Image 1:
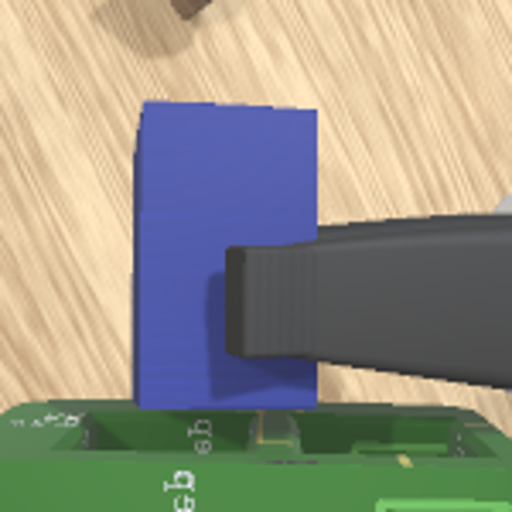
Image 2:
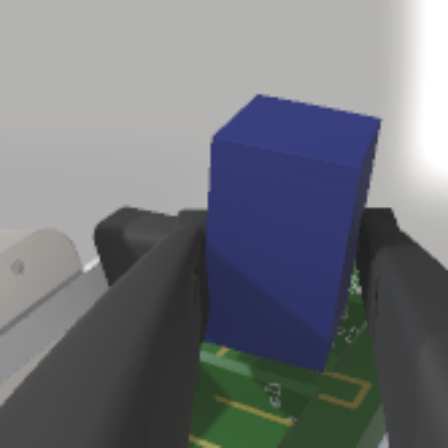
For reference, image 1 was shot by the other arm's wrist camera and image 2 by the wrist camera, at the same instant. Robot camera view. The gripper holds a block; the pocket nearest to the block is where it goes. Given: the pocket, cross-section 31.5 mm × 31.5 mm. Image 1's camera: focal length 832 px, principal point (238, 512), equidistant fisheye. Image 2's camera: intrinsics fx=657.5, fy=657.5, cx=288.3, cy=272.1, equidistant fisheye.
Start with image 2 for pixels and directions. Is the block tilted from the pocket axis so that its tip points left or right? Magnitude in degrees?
left, 7°

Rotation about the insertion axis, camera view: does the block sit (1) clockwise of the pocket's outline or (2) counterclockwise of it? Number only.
2

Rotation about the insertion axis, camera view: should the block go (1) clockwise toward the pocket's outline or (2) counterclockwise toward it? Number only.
1

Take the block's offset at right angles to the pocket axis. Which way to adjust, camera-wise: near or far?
Far.

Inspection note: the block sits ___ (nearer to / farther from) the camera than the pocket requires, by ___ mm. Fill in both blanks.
Nearer to, 9 mm

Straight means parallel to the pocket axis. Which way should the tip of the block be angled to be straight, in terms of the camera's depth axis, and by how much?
Toward the camera, 3°

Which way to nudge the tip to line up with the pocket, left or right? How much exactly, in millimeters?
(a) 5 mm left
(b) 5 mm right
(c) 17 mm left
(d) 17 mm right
b

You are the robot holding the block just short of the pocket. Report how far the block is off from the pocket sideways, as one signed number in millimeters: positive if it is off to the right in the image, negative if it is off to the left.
-5 mm

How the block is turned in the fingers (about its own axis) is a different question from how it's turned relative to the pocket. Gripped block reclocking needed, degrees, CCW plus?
+16°

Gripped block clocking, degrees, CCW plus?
-16°

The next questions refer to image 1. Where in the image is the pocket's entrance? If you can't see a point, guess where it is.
(163, 429)

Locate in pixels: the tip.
(216, 404)

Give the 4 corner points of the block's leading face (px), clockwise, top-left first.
(132, 401), (278, 400), (316, 409), (139, 410)

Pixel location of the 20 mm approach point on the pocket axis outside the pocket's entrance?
(162, 321)

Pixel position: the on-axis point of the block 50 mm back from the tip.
(218, 135)

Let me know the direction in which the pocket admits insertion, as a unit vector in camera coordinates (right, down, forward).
[-0.01, 0.95, 0.30]

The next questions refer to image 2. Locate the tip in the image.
(278, 321)

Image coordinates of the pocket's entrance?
(298, 317)

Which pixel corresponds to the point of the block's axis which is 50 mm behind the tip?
(302, 133)

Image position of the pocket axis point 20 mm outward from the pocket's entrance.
(298, 251)

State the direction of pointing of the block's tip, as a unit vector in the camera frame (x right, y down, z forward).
[-0.11, 0.83, 0.55]

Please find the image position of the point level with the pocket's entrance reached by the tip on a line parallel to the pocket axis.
(279, 336)

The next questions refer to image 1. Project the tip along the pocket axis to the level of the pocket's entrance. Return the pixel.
(216, 430)
